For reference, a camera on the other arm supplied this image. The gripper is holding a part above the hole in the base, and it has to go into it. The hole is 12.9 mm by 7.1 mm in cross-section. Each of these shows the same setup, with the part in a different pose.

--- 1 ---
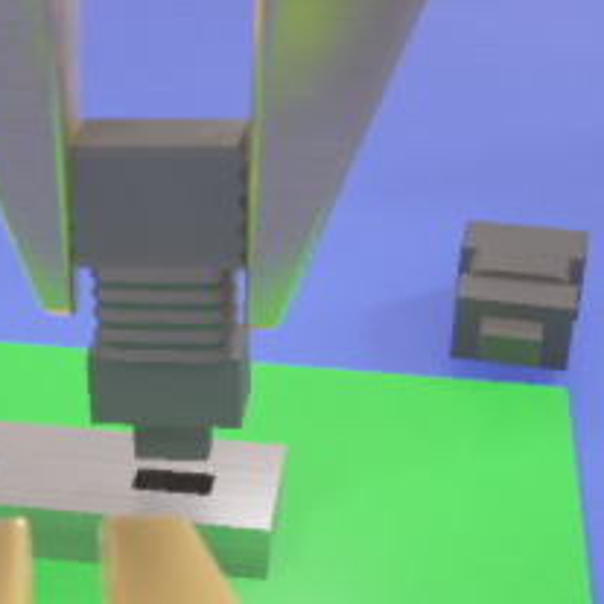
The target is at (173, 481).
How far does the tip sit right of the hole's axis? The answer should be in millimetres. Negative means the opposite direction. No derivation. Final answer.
0.0
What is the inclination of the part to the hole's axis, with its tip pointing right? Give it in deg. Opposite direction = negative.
3.2
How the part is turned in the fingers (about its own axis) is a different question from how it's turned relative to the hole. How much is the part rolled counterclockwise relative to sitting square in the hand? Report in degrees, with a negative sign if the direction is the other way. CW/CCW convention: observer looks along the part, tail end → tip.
0.0
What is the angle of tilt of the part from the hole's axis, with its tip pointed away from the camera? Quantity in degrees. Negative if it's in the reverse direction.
-0.5
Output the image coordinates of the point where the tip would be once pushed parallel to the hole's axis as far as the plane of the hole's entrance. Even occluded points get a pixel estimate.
(173, 480)
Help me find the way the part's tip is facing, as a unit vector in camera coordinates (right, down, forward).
[0.04, 0.87, 0.49]
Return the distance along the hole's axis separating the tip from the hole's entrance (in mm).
5.3 mm

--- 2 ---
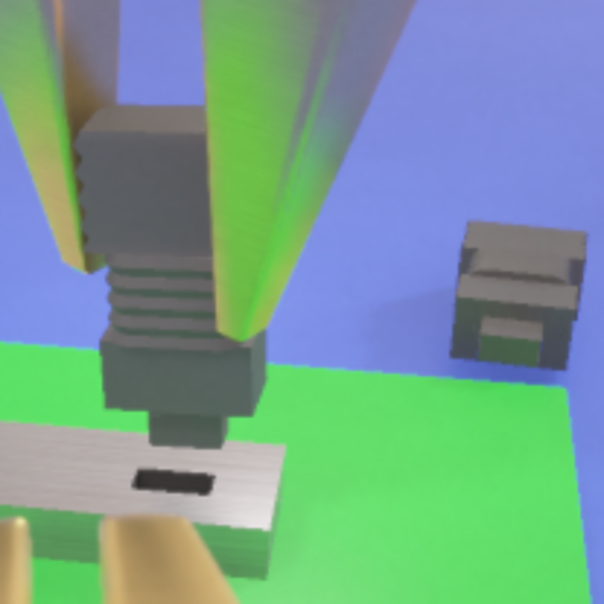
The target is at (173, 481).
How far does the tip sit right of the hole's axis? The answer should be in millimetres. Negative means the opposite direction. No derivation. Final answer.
2.4
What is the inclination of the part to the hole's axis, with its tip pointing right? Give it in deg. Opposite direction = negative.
3.6
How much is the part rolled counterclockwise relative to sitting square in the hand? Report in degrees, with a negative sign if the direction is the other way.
29.7
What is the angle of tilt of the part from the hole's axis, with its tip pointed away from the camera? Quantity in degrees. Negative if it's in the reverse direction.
-0.5
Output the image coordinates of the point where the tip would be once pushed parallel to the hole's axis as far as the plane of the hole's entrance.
(188, 477)
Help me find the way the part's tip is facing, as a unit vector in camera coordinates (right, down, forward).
[0.04, 0.87, 0.49]
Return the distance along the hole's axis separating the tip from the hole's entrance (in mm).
6.9 mm

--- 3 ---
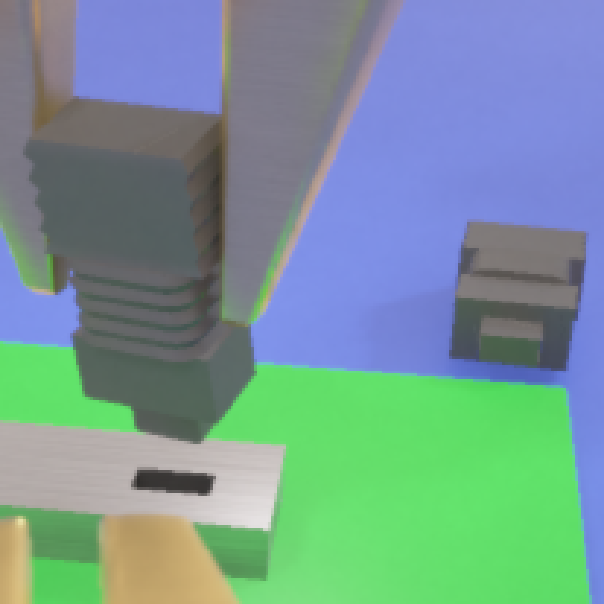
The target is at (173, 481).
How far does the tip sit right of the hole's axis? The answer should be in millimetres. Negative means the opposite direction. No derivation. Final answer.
0.4
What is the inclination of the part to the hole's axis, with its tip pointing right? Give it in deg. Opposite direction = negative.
8.4
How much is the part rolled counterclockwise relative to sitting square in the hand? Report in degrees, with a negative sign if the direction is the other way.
-6.4
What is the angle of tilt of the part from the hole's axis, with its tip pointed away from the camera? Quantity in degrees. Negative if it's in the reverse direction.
8.8
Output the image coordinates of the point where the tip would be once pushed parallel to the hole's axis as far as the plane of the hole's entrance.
(175, 480)
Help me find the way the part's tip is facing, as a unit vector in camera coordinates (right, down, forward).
[0.13, 0.77, 0.62]
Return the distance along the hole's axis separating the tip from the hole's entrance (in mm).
9.8 mm

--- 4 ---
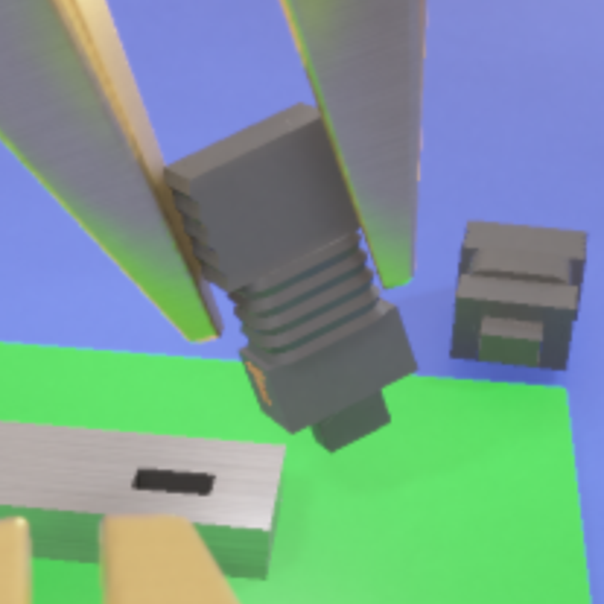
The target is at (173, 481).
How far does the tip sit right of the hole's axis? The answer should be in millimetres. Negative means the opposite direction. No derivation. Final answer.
28.8
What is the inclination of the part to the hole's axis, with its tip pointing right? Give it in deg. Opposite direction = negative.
21.9
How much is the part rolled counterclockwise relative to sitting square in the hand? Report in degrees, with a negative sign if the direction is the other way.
28.8
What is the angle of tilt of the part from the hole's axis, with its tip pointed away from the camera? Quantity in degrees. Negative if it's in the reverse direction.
-1.8
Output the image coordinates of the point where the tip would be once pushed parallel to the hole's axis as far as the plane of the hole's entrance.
(352, 456)
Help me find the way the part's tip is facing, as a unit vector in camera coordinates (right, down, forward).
[0.35, 0.84, 0.42]
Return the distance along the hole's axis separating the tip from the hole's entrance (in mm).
4.4 mm

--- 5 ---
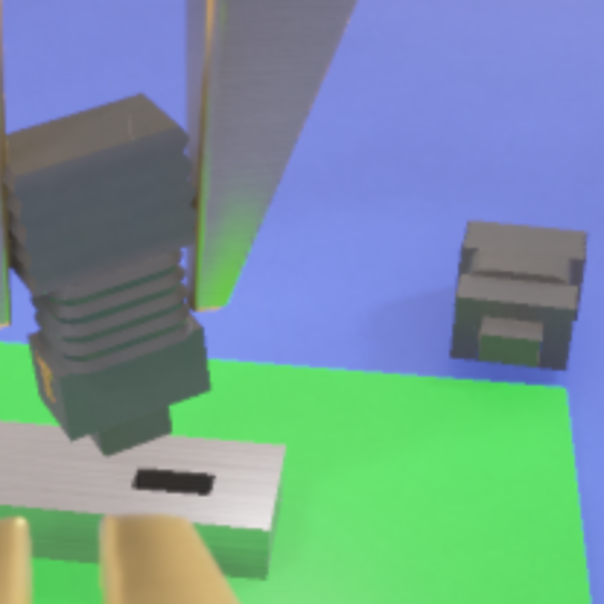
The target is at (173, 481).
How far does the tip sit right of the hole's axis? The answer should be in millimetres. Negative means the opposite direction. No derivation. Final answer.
-6.7
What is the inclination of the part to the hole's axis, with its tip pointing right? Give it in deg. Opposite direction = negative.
7.5
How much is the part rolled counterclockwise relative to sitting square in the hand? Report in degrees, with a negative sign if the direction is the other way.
12.0
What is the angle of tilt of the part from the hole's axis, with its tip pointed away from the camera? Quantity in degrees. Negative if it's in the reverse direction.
8.0
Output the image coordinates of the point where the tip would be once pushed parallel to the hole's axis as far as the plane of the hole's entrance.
(131, 484)
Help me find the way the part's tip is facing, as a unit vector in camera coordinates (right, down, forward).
[0.11, 0.78, 0.61]
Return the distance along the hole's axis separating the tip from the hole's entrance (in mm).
8.8 mm

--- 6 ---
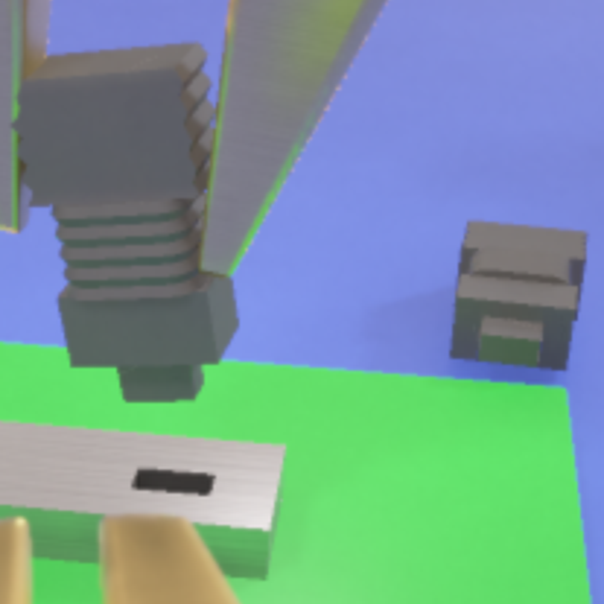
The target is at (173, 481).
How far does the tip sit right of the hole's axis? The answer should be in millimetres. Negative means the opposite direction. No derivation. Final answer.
-1.6
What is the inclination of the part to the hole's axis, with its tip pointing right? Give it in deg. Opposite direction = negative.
9.8
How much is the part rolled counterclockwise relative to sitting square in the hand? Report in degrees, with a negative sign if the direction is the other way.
0.3
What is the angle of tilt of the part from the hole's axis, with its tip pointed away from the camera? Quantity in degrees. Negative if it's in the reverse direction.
-1.4
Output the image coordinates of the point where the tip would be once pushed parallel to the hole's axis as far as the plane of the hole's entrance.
(163, 482)
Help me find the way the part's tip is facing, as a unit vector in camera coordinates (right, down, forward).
[0.15, 0.87, 0.47]
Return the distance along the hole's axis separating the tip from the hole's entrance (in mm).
15.9 mm

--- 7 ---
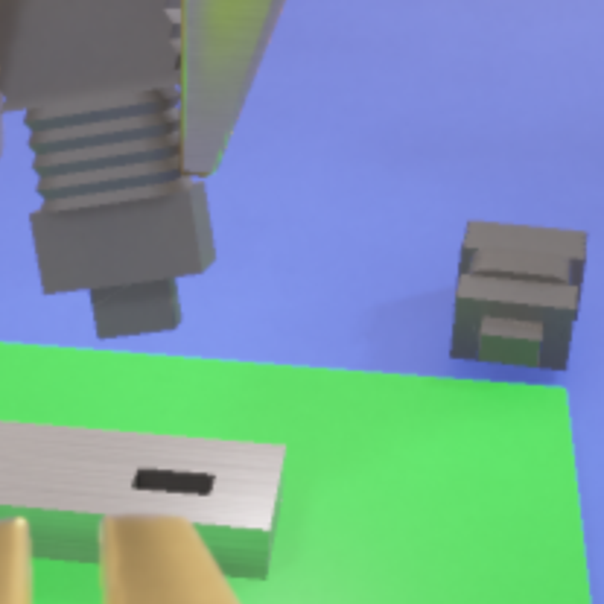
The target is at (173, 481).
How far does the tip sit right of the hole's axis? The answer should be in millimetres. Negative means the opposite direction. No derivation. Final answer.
-5.2
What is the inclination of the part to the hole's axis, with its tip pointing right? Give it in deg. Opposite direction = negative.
9.8
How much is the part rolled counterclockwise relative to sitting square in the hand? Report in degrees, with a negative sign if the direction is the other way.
-1.5
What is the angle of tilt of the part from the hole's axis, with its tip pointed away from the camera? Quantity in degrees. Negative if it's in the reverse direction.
-15.3
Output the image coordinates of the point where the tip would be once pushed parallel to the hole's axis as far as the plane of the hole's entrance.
(140, 507)
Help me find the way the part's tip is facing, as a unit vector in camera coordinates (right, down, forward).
[0.16, 0.95, 0.25]
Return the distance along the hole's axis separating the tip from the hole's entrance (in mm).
30.1 mm
